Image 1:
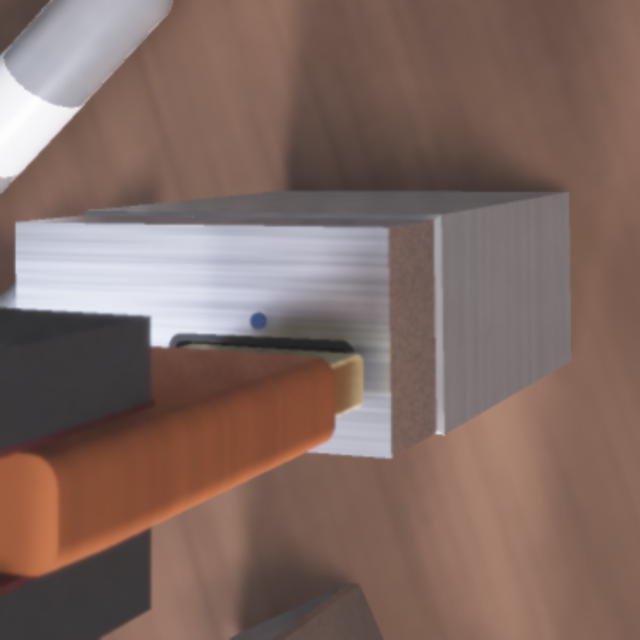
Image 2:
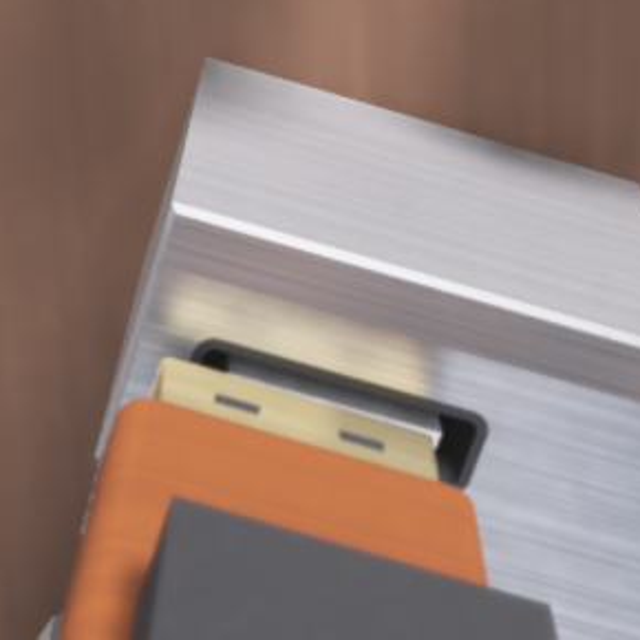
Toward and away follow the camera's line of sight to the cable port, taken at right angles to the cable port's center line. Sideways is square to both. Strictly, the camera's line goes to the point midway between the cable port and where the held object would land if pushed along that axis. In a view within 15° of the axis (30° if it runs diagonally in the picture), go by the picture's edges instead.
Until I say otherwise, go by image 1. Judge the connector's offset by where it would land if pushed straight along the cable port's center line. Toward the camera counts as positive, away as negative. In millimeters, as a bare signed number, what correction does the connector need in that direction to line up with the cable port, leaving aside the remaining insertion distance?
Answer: -3.6
